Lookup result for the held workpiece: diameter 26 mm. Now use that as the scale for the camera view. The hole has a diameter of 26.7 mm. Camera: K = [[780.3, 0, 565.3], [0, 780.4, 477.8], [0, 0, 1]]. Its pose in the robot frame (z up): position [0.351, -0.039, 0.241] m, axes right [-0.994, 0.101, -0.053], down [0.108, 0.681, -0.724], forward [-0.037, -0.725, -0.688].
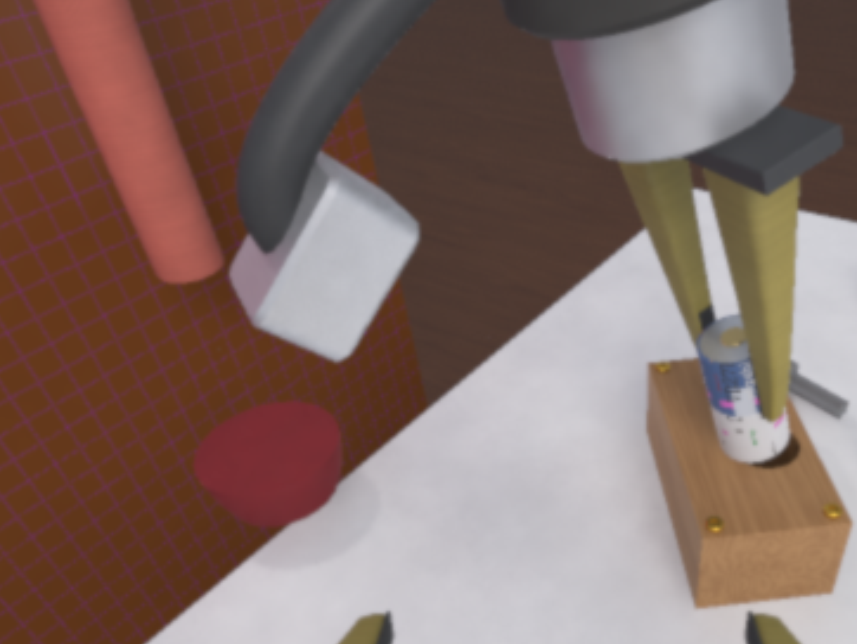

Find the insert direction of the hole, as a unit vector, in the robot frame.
[0.00, 0.00, -1.00]

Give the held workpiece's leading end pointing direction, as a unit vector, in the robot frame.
[-0.27, -0.06, -0.96]

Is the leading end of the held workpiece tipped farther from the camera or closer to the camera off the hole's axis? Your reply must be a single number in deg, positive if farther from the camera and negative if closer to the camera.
+9

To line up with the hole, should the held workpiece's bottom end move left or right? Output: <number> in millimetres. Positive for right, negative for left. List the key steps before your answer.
Leading end at (754, 437), hole at (764, 445)
Gap along the axis ≈ 3.5 mm
Pushed straight in, it lands at (753, 443)
Its miss has a component of 11.1 px left
Scale that way ≈ 2.67 px/mm
Offset = 11.1 / 2.67 = 4.2 mm
Answer: +4.2

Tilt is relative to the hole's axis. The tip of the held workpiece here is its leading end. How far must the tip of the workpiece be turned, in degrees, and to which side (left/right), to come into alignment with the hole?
13 degrees, left
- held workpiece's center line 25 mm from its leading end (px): (744, 390)
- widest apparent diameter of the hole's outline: 71 px
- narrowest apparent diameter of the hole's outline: 45 px
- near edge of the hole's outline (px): (761, 468)
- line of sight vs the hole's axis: 50°
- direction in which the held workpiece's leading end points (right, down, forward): [0.31, 0.63, 0.72]
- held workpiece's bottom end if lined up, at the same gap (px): (765, 438)
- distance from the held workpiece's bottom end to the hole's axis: 4.2 mm
